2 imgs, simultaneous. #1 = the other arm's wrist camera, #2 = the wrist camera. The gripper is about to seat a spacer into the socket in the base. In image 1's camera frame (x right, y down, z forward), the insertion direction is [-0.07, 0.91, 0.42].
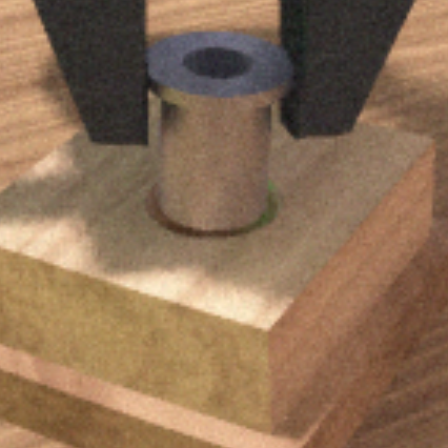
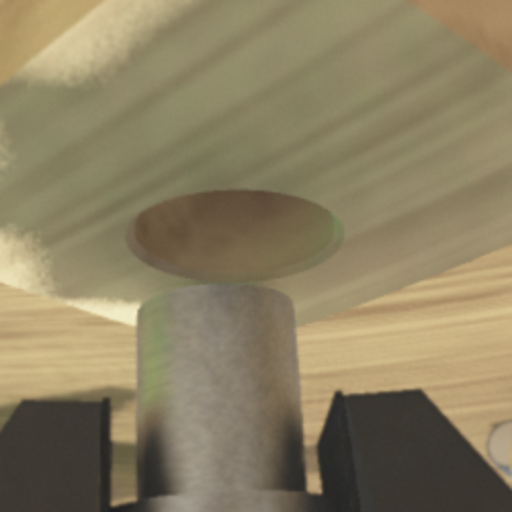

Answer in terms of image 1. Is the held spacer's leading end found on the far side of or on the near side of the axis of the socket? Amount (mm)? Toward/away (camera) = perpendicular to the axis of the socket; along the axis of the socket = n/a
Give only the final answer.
near side, 7 mm
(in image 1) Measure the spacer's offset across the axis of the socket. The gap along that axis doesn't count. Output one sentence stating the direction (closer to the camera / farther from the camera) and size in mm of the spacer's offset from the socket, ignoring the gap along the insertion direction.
The spacer is 7 mm closer to the camera.
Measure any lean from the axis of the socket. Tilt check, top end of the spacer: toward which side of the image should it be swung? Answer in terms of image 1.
Left
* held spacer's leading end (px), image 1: (212, 202)
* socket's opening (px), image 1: (213, 201)
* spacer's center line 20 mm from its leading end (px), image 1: (217, 67)
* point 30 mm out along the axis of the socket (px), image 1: (208, 4)
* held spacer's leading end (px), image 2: (215, 312)
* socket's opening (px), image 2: (234, 241)
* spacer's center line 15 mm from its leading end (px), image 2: (221, 469)
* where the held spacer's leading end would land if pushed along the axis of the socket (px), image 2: (216, 271)
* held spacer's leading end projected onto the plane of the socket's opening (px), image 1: (213, 228)
